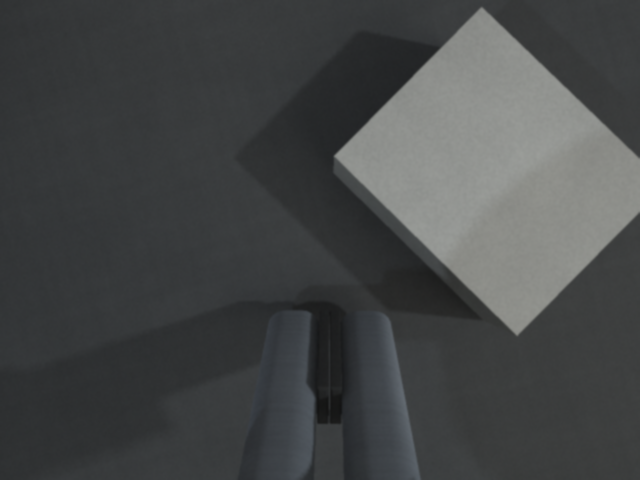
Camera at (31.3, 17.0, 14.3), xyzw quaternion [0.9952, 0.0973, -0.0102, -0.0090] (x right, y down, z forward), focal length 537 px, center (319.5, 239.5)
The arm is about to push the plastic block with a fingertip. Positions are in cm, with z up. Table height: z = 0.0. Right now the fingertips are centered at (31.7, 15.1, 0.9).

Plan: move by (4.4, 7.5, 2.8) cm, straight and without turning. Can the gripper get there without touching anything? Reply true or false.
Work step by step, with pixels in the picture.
Path of the gripper's tip: (329, 326) to (624, 12)
Height above the table: 0.9 cm to 3.7 cm
After 1.9 cm, a finger hits the plastic block at (440, 263).
Answer: false
